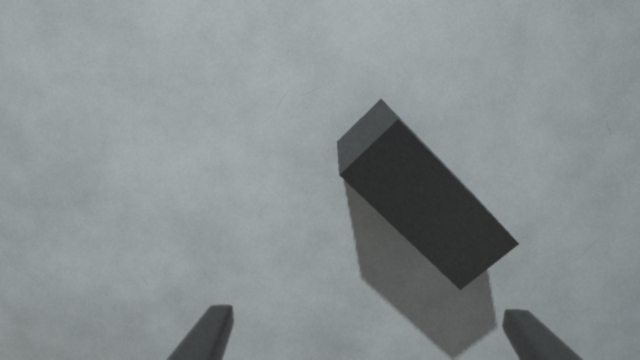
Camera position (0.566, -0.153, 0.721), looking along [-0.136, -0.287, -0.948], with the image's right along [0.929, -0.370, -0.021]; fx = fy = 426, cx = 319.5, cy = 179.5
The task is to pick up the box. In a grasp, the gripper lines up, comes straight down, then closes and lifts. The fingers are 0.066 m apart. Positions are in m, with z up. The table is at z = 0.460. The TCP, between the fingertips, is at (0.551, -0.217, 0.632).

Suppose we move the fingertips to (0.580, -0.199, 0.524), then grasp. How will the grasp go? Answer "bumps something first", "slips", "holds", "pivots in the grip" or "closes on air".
slips

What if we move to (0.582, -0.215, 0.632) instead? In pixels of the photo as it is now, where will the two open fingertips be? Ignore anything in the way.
(349, 268) and (633, 272)

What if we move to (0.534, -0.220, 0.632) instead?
(181, 344) and (443, 349)

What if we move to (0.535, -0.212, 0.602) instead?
(201, 257) and (411, 260)

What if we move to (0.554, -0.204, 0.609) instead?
(241, 228) and (471, 231)

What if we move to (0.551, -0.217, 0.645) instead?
(221, 349) and (525, 354)
